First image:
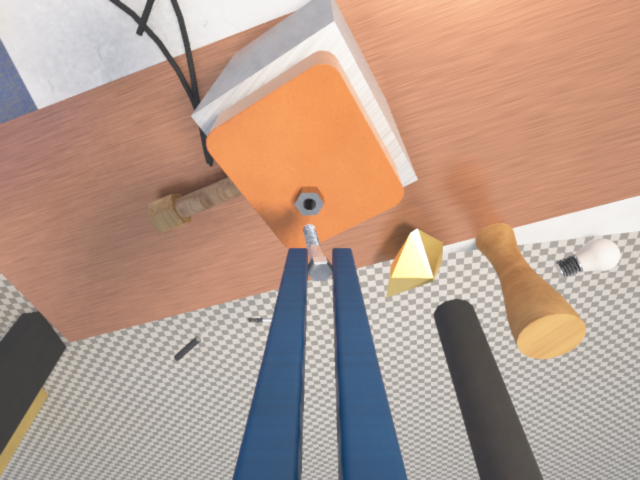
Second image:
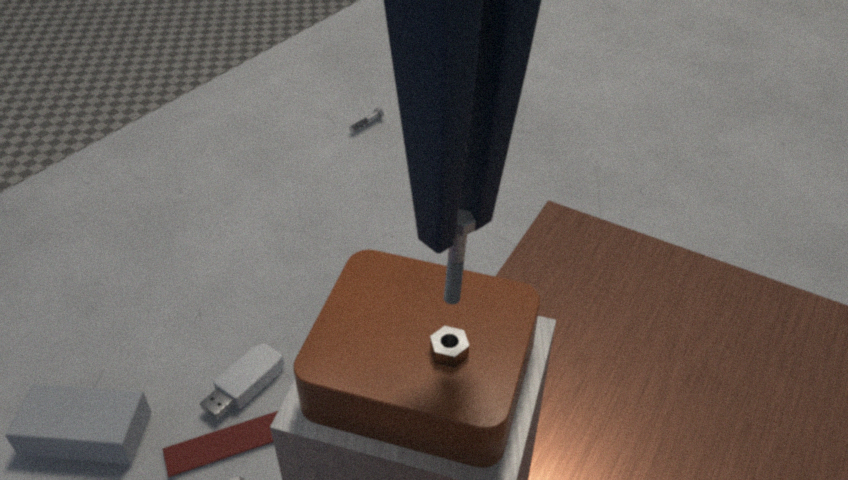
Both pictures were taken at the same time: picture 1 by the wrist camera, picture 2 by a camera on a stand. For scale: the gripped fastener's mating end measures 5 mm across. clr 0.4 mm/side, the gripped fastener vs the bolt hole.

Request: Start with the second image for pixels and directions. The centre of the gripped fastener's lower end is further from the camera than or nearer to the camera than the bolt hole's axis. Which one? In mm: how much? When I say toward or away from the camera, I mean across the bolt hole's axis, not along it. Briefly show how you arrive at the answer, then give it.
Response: The second image: tip at [451, 299], bolt hole at [449, 340]
The first image: tip at [309, 229], bolt hole at [309, 204]
Let g be the gap along the axis, d the offset away from the second image's camera, and s the offset to the right in the second image
s ≈ 0.2 mm
In the second image it looks 12.2 mm out along the axis: 0.63 g + 0.78 d = 12.2
In the first image it looks 9.8 mm out along the axis: 0.51 g - 0.64 d + 0.57 s = 9.8
Solving: g = 19.2 mm, d = 0.1 mm
=> 0.1 mm further
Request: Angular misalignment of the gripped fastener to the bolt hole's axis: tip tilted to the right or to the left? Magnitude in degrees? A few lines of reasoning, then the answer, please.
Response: Tip at [451, 299]
20 mm back along its center line: [457, 245]
If it were straight, that would be at [453, 252]
The difference has a component of 3.7 px to the right
At about 3.53 px/mm, that's 3.7 / 3.53 = 1.0 mm
Its tail end leans asin(1.0 / 20) = 3° that way, so its tip points to the left
=> 3° left
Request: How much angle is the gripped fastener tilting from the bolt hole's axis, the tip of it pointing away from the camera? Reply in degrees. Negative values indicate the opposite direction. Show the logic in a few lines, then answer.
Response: Tip at [451, 299]
20 mm back along its center line: [457, 245]
If it were straight, that would be at [453, 252]
The difference has a component of 8.1 px further from the camera
At about 2.47 px/mm, that's 8.1 / 2.47 = 3.3 mm
Its tail end leans asin(3.3 / 20) = 9° that way, so its tip points nearer to the camera
=> -9
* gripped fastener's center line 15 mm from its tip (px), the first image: [314, 249]
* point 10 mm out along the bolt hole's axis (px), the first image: [308, 216]
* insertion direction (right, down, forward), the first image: [0.00, -0.58, 0.81]
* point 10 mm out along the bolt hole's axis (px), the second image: [450, 320]
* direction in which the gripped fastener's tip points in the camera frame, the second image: [-0.06, 0.82, 0.57]
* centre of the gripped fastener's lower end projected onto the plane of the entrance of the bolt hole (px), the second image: [450, 340]
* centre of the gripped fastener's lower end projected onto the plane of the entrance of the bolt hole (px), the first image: [310, 204]
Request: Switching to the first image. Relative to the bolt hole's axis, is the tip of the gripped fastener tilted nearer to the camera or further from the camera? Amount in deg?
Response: 5° further
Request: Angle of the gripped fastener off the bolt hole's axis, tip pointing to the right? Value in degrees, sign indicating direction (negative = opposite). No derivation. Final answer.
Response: -9
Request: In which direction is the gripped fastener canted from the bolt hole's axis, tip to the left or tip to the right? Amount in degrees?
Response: 9° left
